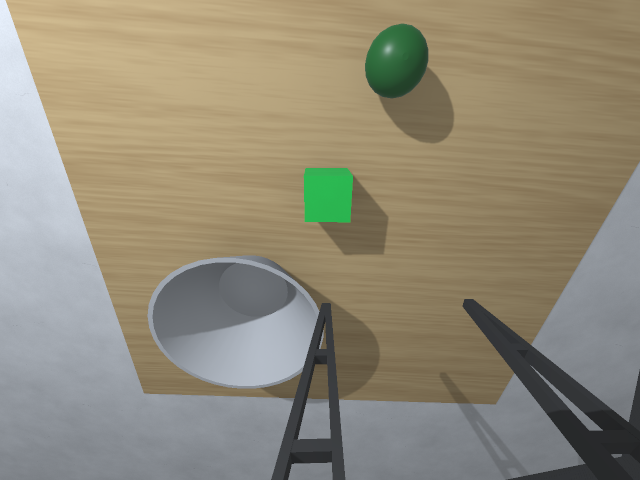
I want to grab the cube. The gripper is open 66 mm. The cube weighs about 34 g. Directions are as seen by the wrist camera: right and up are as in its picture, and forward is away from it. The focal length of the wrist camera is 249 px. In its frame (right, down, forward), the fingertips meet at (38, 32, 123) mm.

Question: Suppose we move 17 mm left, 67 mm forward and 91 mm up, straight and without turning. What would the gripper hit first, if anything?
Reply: The cube

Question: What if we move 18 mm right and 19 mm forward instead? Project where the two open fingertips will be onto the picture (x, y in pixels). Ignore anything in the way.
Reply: (360, 297) and (475, 294)

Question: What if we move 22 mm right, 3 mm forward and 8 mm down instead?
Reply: (372, 319) and (502, 316)

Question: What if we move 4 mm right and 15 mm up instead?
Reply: (339, 276) and (471, 272)

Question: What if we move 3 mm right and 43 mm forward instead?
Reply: (332, 289) and (431, 286)
